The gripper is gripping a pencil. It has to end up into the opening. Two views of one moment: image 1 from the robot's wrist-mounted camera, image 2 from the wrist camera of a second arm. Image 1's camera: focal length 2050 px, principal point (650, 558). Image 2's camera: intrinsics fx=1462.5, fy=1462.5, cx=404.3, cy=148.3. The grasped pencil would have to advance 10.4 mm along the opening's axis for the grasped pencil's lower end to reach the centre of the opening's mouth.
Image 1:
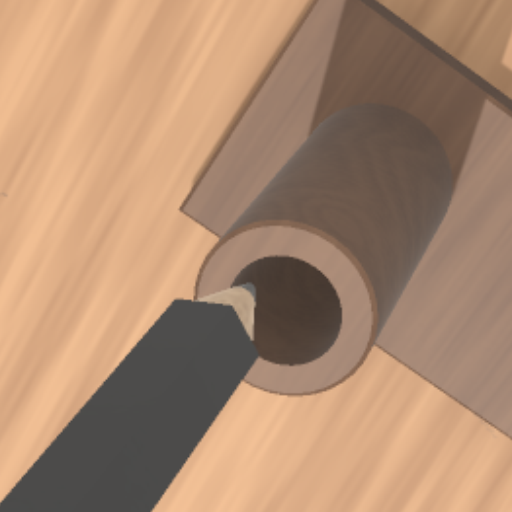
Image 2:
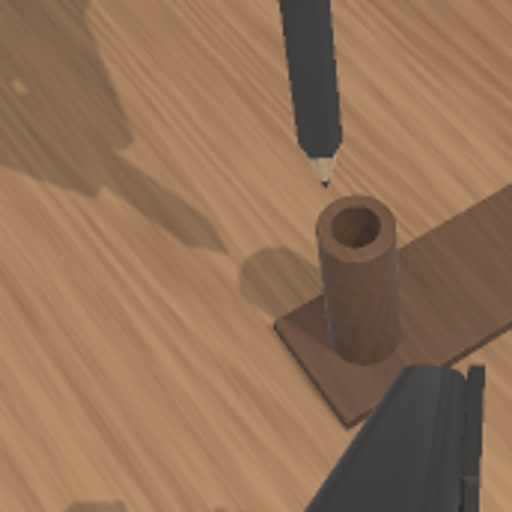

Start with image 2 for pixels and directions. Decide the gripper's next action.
Move the pencil 4.9 mm right and 2.5 mm closer to the camera. Then push it straight in.
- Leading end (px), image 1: (249, 288)
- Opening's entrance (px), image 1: (284, 311)
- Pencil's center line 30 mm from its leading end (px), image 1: (133, 439)
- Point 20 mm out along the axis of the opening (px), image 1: (222, 400)
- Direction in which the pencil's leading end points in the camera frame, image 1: [0.07, -0.44, 0.90]
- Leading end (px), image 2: (325, 186)
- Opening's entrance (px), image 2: (355, 226)
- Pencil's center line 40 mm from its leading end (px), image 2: (309, 42)
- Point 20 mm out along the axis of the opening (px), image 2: (350, 163)
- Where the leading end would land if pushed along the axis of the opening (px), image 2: (329, 218)
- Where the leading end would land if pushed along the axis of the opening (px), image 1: (281, 247)

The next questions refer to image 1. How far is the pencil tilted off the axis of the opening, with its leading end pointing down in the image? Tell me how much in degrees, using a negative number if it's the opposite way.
0

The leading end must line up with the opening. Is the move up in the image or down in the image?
Down
